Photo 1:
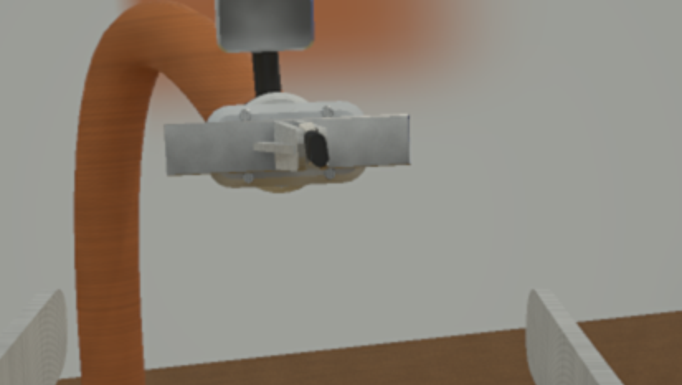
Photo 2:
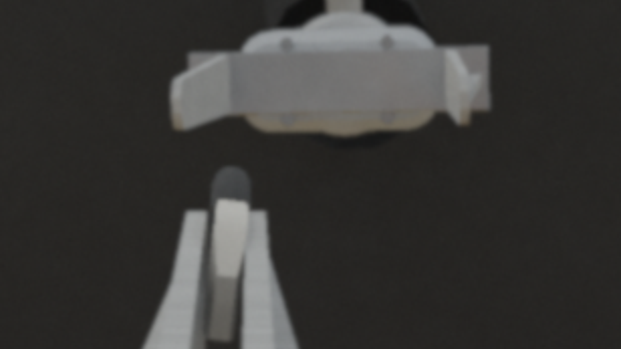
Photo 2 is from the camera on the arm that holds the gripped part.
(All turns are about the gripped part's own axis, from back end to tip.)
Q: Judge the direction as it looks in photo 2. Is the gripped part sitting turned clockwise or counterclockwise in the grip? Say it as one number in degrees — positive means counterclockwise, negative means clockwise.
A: -7

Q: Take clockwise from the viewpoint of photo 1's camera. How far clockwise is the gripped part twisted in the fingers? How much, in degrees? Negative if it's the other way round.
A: -7
